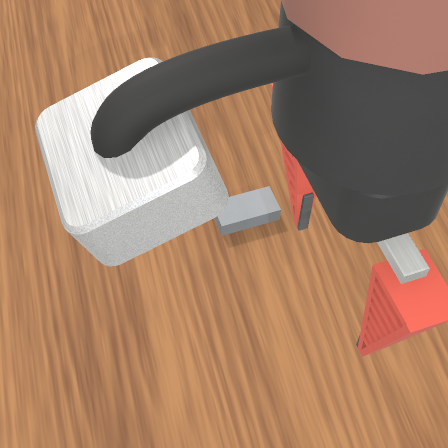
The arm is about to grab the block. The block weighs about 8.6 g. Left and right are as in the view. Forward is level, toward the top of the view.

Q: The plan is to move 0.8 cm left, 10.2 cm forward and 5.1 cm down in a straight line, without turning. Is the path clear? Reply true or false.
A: true
